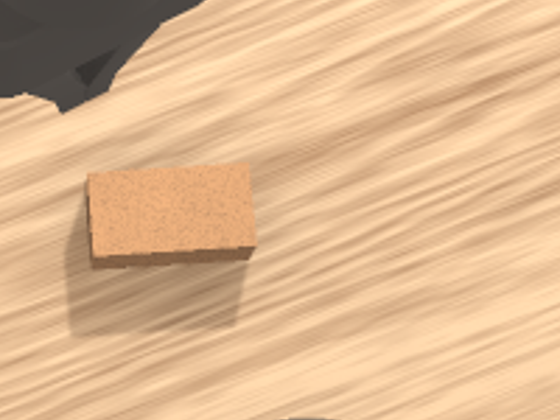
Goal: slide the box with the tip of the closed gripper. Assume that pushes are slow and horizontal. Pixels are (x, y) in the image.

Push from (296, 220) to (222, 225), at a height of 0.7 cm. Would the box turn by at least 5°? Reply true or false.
false
